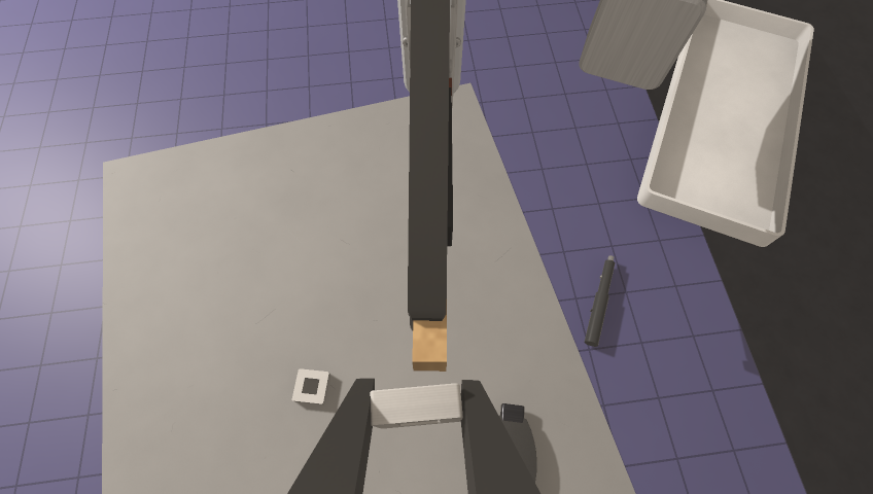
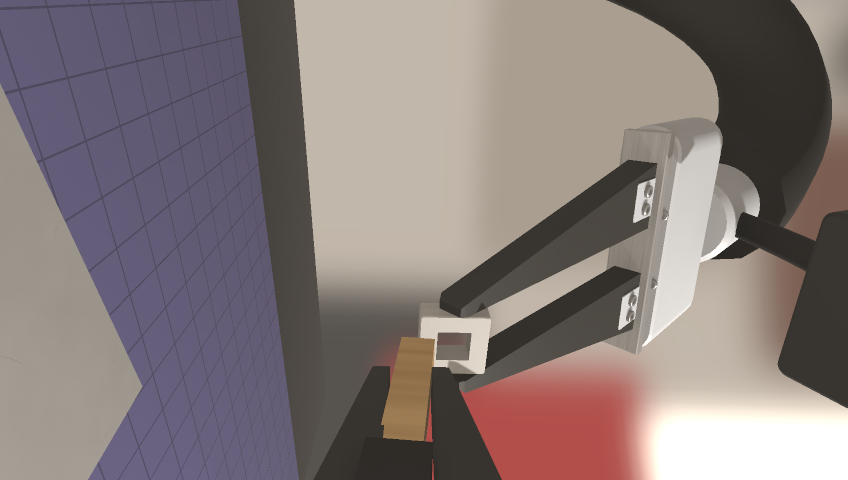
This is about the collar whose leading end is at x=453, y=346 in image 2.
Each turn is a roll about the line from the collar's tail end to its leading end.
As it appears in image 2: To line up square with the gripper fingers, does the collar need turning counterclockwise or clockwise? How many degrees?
Counterclockwise, 3 deg

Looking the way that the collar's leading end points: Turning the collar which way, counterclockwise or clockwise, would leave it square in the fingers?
Clockwise

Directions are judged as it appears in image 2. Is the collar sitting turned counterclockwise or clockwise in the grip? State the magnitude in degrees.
Clockwise, 3 deg

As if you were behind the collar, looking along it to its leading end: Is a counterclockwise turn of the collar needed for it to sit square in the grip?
No
